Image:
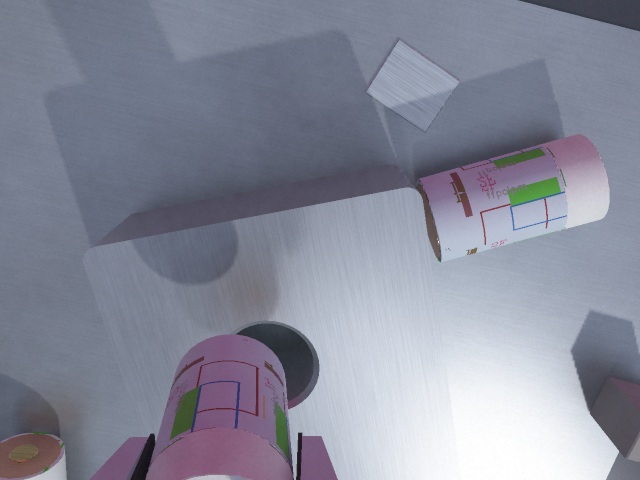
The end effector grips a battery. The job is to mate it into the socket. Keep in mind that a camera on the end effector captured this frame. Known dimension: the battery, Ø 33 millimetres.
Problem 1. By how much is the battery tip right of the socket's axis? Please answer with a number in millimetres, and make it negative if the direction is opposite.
-10.8

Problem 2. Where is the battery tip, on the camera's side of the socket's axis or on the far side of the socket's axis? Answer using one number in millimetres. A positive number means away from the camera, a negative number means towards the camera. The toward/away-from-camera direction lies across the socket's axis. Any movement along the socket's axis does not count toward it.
-11.2

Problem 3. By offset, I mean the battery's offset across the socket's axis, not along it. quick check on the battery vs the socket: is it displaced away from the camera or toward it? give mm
toward the camera, 11.2 mm

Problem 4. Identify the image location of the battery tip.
x=230, y=383

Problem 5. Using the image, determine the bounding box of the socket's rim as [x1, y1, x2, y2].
[221, 325, 313, 408]

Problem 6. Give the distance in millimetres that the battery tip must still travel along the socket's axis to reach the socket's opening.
32.3 mm

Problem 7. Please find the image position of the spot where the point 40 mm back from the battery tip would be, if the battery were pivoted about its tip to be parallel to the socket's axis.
x=206, y=475

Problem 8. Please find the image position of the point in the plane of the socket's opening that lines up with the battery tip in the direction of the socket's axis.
x=243, y=335
